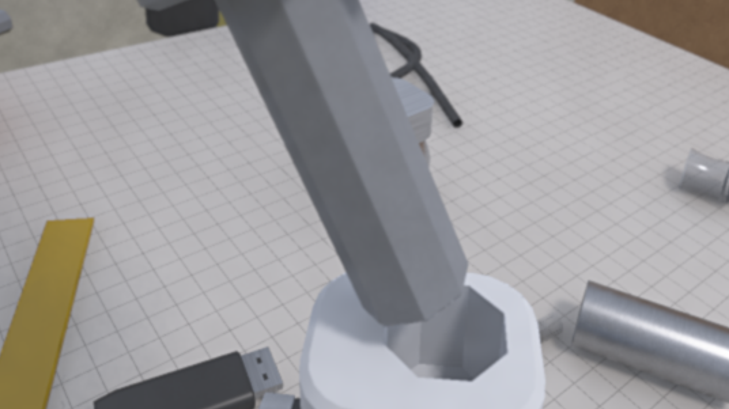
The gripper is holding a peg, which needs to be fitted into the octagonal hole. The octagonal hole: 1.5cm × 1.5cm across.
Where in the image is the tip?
(417, 288)
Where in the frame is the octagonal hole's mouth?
(445, 328)
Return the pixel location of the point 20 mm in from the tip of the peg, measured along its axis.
(355, 150)
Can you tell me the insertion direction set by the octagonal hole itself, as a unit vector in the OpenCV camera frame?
[-0.01, 0.89, 0.46]
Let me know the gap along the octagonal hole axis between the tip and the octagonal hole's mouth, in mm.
4.8
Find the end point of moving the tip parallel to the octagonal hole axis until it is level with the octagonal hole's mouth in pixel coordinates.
(415, 316)
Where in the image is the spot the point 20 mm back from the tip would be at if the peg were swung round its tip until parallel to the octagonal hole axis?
(423, 153)
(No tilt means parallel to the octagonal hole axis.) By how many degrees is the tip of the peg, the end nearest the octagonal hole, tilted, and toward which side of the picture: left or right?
23° to the right
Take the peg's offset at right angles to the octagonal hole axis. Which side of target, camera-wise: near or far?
Far.
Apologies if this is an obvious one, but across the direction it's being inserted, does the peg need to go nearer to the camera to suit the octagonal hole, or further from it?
nearer
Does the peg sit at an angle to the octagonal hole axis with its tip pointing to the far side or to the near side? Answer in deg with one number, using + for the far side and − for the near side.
-7
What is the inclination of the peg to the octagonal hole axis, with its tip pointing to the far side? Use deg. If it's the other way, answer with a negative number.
-7
